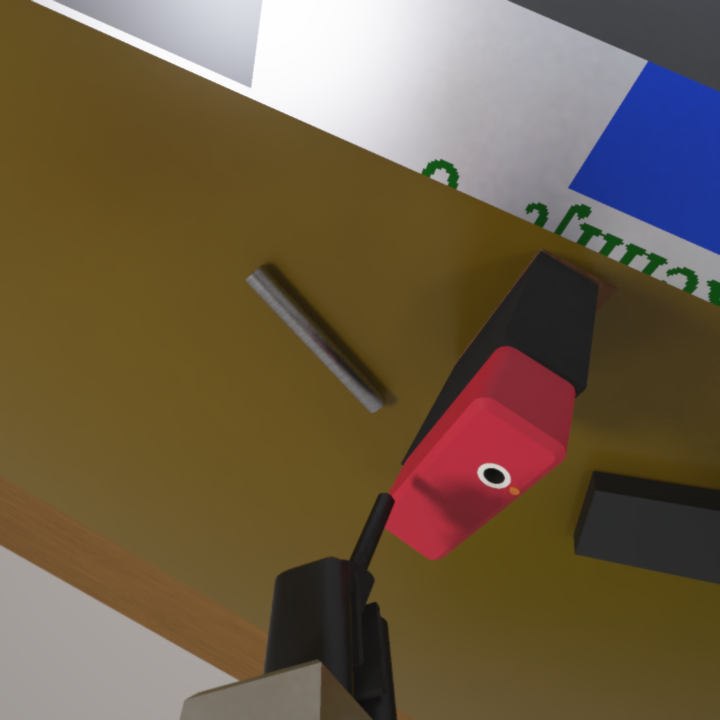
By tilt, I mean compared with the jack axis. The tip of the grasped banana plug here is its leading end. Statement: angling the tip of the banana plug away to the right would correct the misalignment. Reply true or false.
true
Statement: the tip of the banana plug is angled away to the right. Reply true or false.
false
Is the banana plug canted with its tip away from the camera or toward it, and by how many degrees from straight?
Tip toward the camera, 6°
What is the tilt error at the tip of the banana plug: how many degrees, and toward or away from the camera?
6° toward the camera
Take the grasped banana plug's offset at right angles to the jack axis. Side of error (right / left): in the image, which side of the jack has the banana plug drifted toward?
Left
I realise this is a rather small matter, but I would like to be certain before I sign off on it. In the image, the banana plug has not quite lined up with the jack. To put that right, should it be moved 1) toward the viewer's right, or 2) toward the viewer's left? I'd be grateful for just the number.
1
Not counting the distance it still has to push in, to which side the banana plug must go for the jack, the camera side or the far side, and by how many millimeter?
To the camera side, 12.1 mm.
